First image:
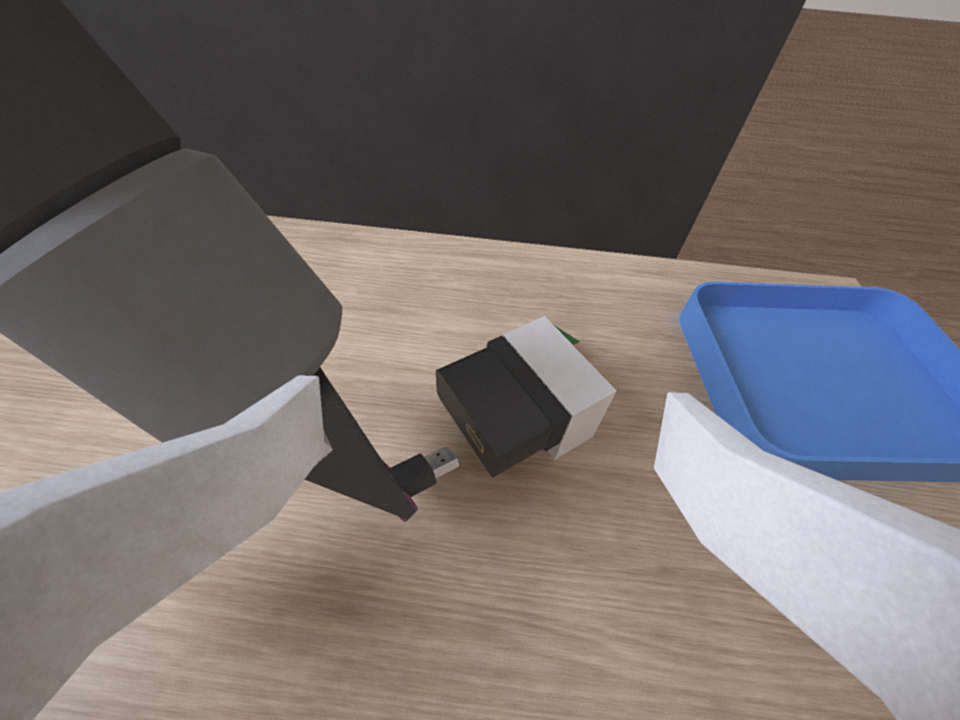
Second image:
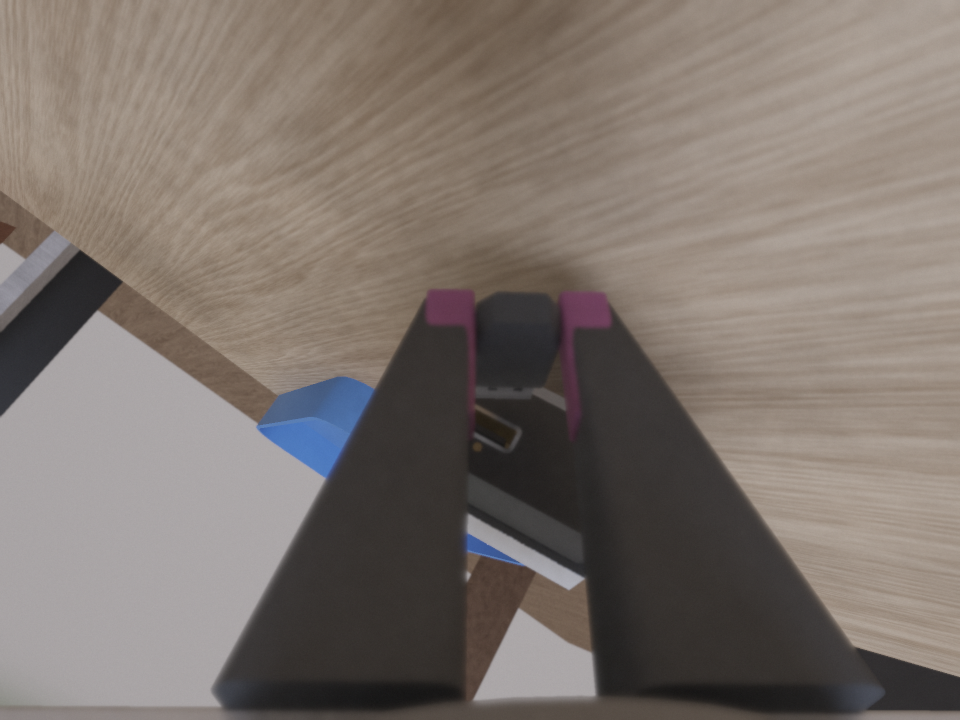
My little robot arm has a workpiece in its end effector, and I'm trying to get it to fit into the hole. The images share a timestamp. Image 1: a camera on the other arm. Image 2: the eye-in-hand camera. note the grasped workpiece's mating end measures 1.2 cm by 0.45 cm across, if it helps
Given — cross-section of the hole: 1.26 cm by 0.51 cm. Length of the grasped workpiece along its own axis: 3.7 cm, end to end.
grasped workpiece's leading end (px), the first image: (453, 455)
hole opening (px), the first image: (474, 438)
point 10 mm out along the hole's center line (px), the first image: (455, 448)
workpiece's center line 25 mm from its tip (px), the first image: (401, 481)
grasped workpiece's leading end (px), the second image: (503, 389)
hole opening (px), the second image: (488, 427)
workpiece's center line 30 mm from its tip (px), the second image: (517, 327)
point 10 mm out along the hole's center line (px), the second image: (490, 412)
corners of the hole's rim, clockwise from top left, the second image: (469, 405), (518, 431), (507, 450), (459, 424)
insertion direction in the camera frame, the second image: [-0.03, 0.42, 0.91]
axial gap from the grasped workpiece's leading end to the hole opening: 11.3 mm
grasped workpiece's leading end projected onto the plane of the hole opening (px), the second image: (499, 407)
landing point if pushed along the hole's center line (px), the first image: (474, 444)

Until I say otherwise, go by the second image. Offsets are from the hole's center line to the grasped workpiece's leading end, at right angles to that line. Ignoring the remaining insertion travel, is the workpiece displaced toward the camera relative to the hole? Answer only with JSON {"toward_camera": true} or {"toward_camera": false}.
{"toward_camera": false}

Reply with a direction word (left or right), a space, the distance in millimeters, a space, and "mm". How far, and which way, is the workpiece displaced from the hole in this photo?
right 1.8 mm

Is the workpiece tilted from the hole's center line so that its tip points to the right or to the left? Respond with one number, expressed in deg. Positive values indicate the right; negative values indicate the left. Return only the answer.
-1

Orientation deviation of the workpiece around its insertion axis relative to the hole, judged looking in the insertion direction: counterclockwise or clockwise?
counterclockwise

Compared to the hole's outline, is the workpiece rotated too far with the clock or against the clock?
against

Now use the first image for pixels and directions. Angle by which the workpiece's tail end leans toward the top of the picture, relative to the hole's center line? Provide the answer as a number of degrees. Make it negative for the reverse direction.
+1

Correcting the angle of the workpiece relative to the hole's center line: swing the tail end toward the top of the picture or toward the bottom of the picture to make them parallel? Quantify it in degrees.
down, 1°
